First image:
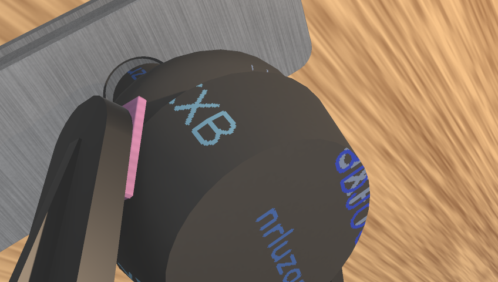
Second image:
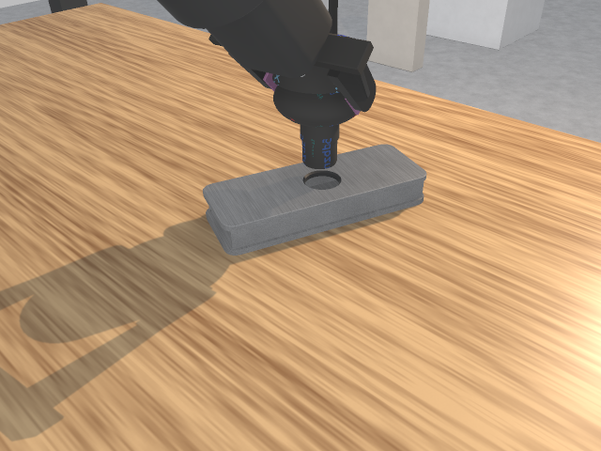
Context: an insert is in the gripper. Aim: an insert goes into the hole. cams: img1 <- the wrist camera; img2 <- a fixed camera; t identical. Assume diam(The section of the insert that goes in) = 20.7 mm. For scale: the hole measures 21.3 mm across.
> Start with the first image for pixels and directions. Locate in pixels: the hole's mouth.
(141, 92)
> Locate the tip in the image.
(148, 96)
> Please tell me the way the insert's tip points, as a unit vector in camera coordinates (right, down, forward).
[-0.49, -0.44, 0.75]
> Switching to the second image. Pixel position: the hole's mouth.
(322, 179)
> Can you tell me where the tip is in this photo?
(319, 161)
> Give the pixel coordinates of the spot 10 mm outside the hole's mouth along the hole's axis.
(322, 165)
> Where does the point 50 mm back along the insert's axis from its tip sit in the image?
(319, 80)
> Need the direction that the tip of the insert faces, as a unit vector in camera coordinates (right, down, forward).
[0.02, 0.82, 0.57]
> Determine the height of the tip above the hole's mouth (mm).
10.8 mm
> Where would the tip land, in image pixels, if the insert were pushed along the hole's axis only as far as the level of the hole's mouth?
(319, 177)
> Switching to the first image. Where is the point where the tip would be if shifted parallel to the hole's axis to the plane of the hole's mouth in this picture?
(136, 83)
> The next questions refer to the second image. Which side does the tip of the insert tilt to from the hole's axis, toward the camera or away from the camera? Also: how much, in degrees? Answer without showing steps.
0.0°
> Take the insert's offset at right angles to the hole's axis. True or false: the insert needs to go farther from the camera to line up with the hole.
False
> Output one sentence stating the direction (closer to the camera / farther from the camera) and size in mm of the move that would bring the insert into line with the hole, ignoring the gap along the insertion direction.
Move it 3.3 mm closer to the camera.
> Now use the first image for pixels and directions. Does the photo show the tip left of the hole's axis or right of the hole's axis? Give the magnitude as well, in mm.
left, 1.1 mm
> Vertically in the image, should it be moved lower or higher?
Lower
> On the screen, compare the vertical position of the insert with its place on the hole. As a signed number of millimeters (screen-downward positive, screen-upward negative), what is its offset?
-3.4 mm
